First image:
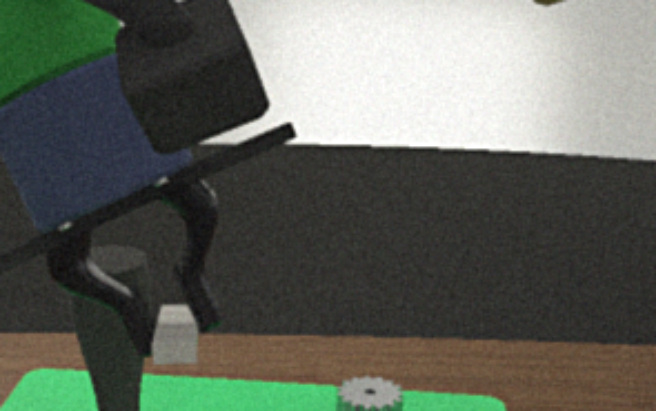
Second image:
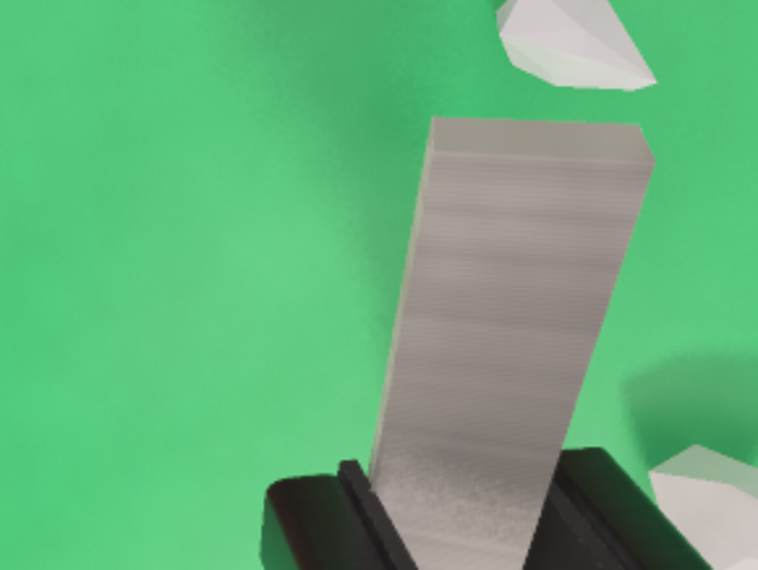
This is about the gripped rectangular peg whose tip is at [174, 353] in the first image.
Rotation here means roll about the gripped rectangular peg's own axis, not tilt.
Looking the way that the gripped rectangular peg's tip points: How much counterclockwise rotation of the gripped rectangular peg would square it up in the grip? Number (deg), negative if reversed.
-22
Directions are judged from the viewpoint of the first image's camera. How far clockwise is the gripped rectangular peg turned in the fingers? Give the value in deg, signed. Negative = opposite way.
22
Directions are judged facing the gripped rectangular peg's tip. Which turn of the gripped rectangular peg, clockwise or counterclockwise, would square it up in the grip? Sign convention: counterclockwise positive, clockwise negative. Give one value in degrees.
22
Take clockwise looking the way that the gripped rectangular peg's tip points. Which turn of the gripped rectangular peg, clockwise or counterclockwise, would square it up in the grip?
Clockwise
